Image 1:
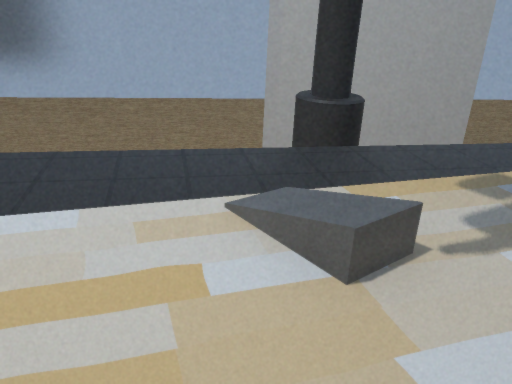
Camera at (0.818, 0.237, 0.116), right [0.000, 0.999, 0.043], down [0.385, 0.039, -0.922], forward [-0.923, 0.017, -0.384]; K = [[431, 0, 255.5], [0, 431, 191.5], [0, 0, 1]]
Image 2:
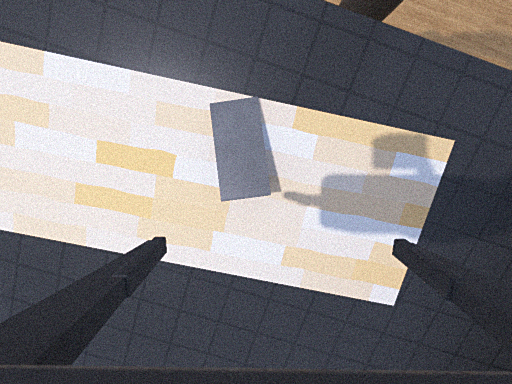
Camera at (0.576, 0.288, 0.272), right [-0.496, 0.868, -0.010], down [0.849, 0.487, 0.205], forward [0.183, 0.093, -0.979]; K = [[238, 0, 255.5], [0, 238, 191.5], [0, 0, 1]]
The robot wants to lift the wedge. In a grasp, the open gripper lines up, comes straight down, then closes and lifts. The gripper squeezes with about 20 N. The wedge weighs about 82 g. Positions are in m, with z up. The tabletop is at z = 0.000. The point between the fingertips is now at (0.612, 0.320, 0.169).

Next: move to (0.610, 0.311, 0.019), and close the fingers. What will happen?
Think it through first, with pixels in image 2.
Open fingertips: (212, 180) and (310, 181)
Their height above the table: 0.019 m
Way in: clear.
The fingers overlap it by 0.009 m from their tips.
Width at the pads: 0.056 m
Once gripped, the pads press on it about 15° from head-on.
Weight: about 82 g
Center of mass: (242, 161), 0.020 m horizontally from the middle of where it's gripped
The pads can hold that.
Answer: It's held firmly, and lifts cleanly.

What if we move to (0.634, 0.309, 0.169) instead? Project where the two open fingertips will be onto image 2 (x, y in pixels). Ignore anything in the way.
(127, 271) and (346, 273)

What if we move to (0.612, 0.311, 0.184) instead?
(132, 250) and (395, 252)
